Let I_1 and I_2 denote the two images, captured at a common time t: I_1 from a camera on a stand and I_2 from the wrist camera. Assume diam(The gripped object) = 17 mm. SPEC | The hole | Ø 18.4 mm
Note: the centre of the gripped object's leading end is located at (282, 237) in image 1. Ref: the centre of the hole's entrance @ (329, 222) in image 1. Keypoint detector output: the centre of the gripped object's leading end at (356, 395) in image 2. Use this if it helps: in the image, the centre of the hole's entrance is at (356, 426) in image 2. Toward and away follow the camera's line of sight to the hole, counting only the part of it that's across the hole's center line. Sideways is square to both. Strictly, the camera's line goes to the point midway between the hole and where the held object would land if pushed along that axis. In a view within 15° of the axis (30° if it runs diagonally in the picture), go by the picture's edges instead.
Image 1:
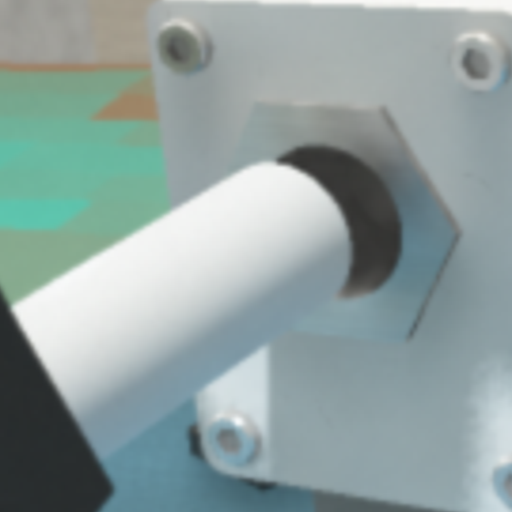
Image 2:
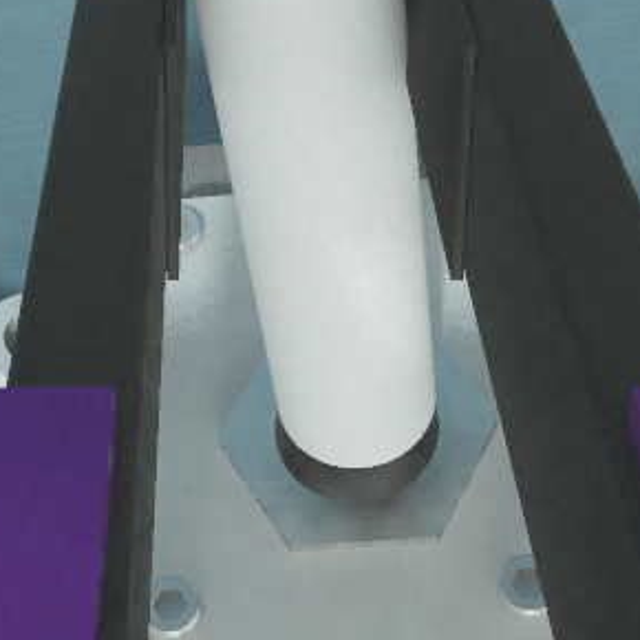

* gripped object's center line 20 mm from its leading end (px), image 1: (181, 303)
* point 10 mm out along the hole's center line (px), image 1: (282, 252)
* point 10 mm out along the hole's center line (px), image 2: (349, 380)
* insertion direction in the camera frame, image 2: [0.14, 0.67, 0.73]
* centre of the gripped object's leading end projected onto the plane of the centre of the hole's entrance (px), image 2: (362, 436)
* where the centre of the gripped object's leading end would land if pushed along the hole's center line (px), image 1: (323, 211)

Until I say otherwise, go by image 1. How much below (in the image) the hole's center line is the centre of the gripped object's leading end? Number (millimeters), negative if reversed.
-1.4

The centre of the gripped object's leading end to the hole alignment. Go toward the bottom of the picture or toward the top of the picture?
down

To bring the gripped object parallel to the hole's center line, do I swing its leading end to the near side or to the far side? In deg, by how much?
0 deg
